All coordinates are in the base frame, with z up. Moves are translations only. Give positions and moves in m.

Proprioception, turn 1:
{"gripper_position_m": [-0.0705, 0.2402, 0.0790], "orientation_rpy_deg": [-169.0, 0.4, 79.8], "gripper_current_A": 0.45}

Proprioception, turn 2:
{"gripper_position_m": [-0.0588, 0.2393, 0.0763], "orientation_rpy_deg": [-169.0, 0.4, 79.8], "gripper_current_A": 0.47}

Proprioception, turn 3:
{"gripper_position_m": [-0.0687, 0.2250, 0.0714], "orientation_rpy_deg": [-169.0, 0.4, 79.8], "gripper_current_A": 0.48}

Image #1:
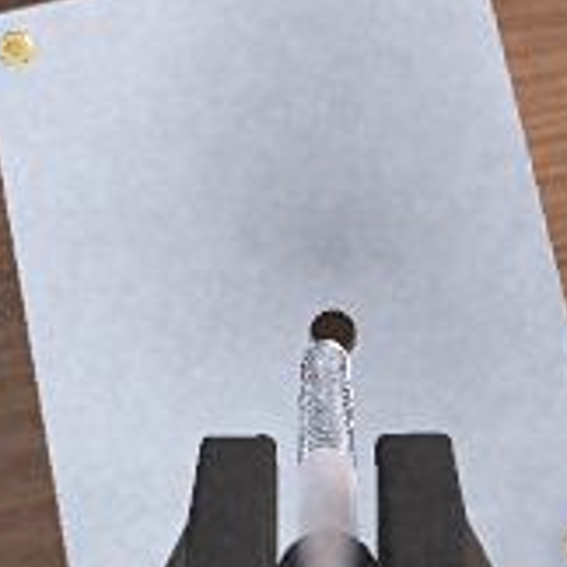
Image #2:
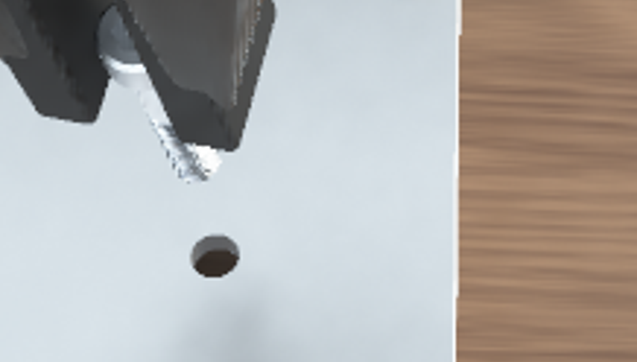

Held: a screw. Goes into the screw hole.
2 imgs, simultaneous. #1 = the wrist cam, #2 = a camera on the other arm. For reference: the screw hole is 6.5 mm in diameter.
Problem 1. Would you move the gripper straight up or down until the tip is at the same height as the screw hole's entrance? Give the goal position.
[-0.0687, 0.2250, 0.0525]
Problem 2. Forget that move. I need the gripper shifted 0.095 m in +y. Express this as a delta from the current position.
[0.0000, 0.0950, 0.0000]
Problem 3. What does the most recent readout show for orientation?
[-169.0, 0.4, 79.8]
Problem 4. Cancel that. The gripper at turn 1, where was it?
[-0.0705, 0.2402, 0.0790]
